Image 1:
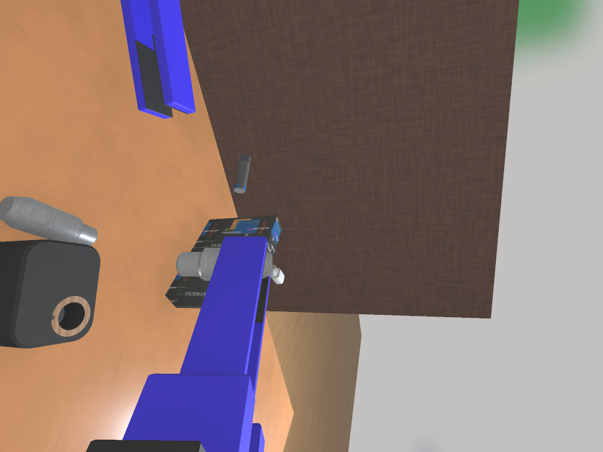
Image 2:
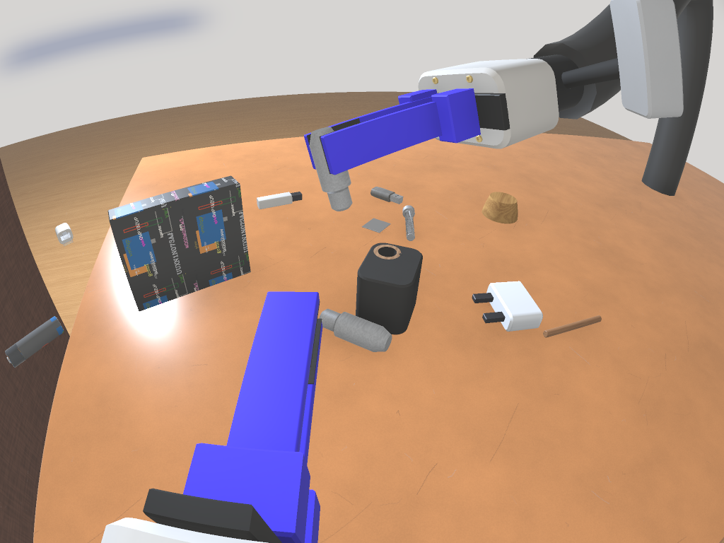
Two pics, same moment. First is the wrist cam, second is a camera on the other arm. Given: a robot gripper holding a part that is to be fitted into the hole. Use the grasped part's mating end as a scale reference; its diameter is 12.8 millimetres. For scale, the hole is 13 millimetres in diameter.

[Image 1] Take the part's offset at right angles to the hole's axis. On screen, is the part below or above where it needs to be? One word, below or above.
above
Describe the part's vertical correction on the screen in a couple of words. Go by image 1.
Move it down
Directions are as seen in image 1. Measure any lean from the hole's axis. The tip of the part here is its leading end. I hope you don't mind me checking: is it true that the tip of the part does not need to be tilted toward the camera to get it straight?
Yes
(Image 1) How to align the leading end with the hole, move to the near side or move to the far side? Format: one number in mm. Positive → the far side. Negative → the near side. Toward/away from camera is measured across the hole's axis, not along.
-23.3
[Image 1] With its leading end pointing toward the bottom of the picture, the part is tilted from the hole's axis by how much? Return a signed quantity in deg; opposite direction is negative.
1
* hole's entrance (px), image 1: [71, 316]
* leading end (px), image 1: [179, 264]
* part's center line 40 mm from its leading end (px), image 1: [255, 264]
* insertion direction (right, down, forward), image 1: [-0.95, 0.05, 0.30]
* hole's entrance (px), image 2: [387, 251]
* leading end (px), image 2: [342, 208]
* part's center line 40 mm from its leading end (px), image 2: [324, 143]
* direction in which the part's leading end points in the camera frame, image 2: [0.23, 0.84, 0.49]
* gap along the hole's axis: 40.4 mm
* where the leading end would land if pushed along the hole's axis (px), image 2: [341, 264]
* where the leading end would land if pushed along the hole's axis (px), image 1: [119, 265]
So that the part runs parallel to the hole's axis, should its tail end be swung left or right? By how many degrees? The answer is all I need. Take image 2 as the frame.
right, 16°
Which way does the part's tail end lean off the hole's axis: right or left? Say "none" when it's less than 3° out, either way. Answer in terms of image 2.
left
